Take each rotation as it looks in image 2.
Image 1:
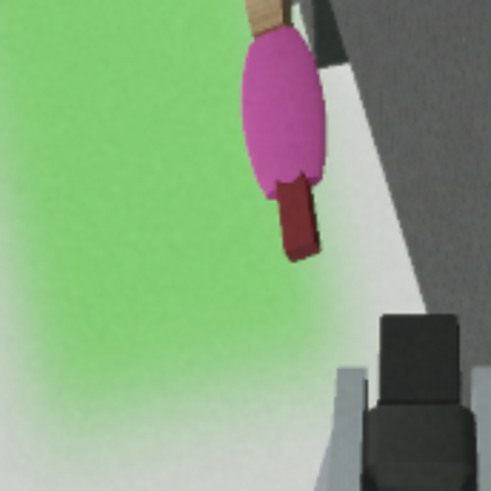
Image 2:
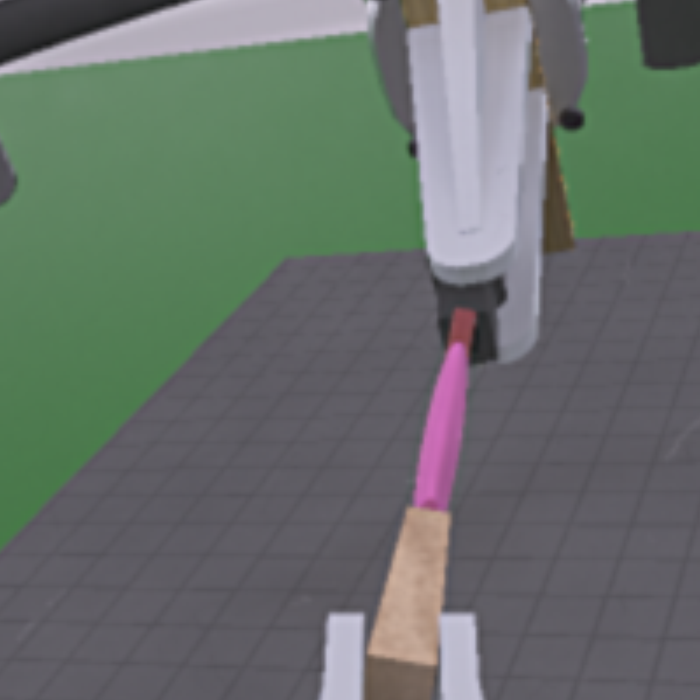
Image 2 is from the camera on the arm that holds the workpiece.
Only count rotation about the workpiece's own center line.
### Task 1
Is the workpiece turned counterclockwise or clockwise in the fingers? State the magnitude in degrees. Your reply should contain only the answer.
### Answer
Clockwise, 7°
